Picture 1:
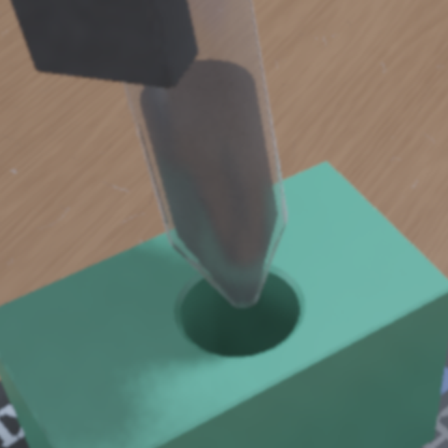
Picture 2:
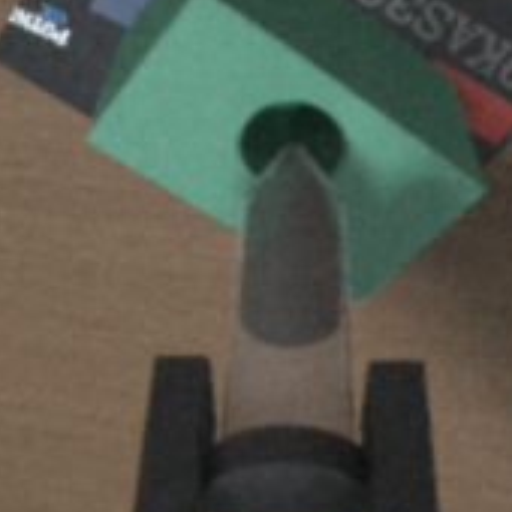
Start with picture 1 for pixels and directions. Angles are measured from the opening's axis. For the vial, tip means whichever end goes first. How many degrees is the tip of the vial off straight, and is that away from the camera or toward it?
3°, toward the camera

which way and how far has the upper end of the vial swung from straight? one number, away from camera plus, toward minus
+3°

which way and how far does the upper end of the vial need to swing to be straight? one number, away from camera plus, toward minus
-3°

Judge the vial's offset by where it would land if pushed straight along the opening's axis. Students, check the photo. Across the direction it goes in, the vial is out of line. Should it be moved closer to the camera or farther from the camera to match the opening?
Farther

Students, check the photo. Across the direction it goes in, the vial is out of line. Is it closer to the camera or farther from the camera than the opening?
Closer

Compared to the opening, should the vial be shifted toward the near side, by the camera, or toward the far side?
Toward the far side, 0.8 mm.

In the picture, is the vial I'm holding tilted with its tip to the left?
No

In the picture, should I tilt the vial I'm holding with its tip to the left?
Yes

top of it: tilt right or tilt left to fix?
right

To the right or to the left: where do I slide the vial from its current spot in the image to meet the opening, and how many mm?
To the left, 1.0 mm
